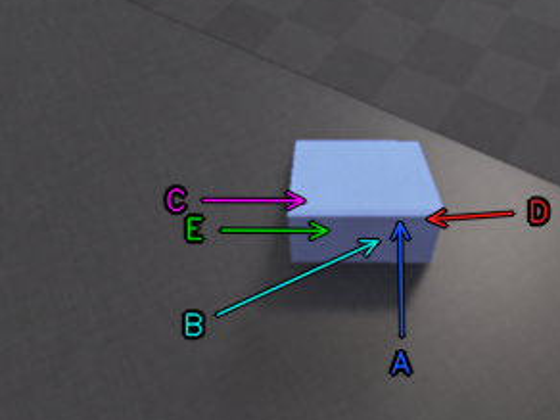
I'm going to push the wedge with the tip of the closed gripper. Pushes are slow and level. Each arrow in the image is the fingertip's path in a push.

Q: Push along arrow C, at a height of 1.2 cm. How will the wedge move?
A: It slides along with almost no turn.
